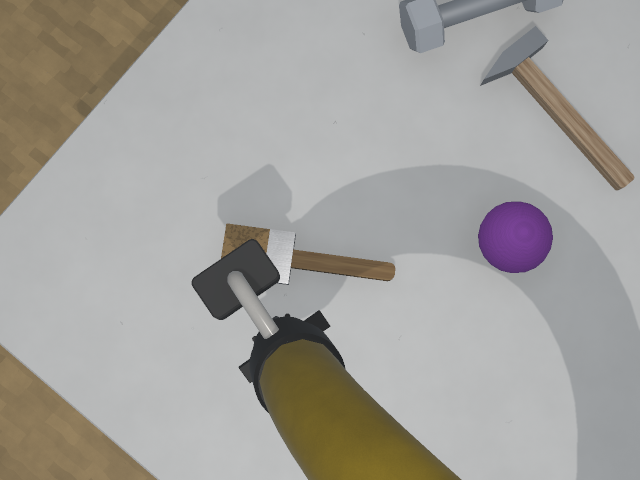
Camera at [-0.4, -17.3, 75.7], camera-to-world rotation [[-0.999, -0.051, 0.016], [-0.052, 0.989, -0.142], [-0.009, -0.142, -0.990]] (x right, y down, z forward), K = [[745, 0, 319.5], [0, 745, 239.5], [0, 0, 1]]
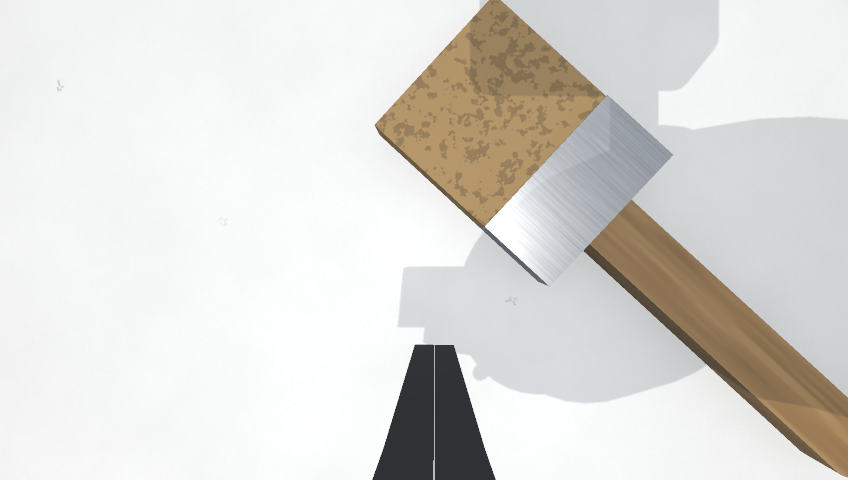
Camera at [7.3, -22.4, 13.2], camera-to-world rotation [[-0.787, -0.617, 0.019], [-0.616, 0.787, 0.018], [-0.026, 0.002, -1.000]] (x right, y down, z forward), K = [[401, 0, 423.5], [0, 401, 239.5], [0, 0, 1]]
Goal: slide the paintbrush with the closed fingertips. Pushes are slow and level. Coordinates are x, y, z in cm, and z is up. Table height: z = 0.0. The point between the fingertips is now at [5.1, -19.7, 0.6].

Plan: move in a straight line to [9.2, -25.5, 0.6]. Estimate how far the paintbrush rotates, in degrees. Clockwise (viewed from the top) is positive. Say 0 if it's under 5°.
13
